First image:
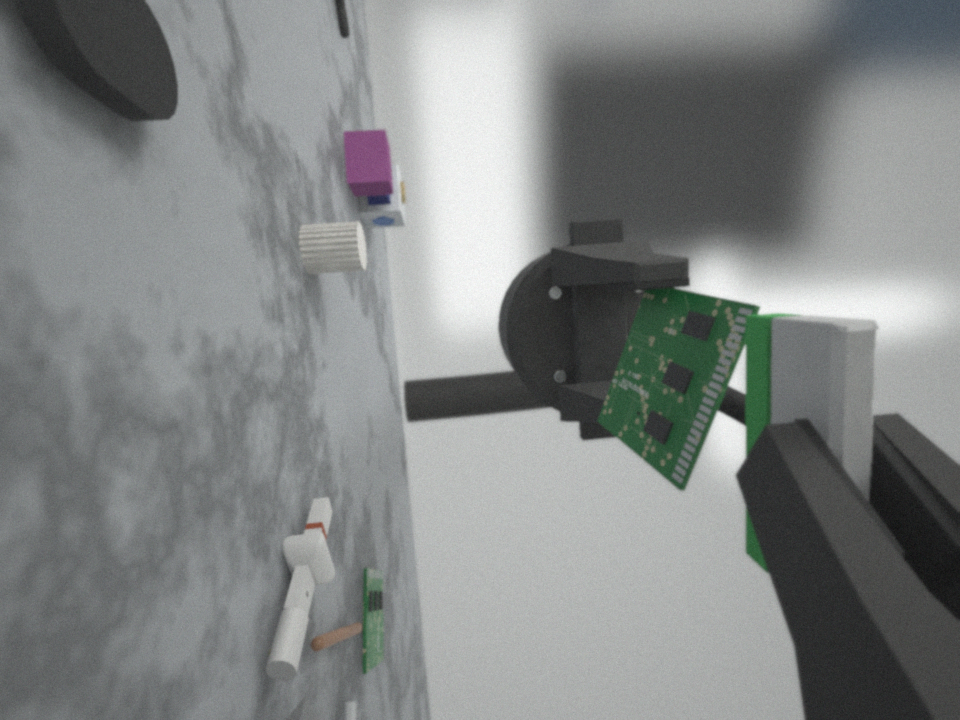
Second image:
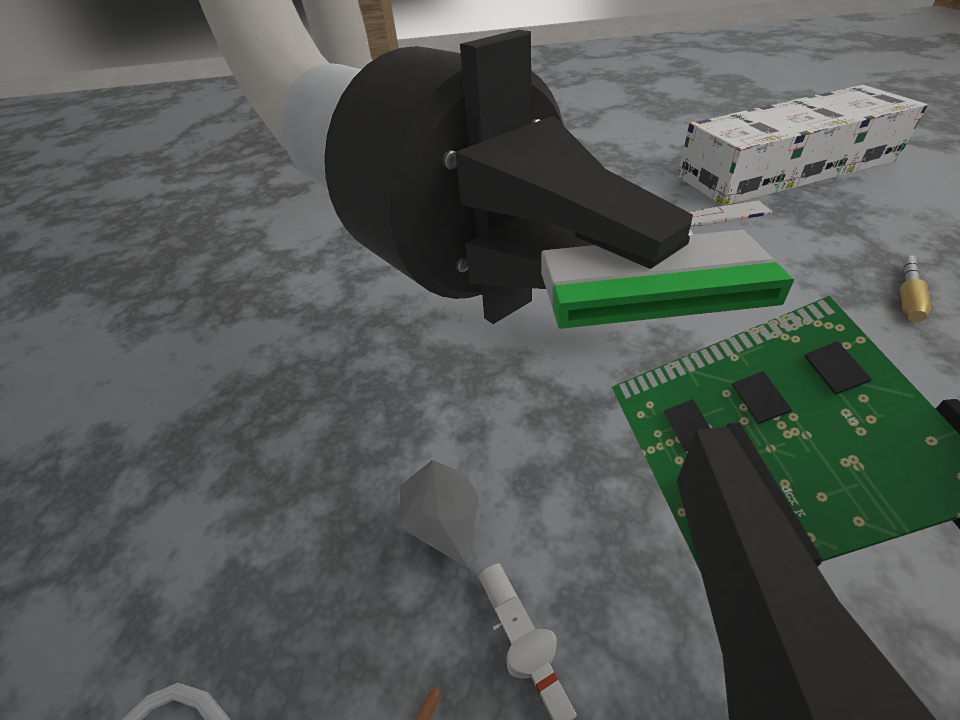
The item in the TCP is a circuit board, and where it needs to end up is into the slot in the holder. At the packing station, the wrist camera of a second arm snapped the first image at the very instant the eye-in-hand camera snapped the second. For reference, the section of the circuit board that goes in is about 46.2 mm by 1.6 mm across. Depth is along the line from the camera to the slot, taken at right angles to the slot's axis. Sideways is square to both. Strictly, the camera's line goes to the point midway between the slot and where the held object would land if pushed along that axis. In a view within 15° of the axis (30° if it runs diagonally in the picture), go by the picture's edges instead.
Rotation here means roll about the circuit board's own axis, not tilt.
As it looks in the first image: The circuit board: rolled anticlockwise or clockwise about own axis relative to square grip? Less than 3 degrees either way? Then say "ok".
Clockwise
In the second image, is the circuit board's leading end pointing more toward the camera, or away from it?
Away
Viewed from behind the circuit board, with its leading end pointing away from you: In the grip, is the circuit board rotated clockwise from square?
No
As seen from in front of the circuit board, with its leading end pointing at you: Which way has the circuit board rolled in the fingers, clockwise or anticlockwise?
Clockwise
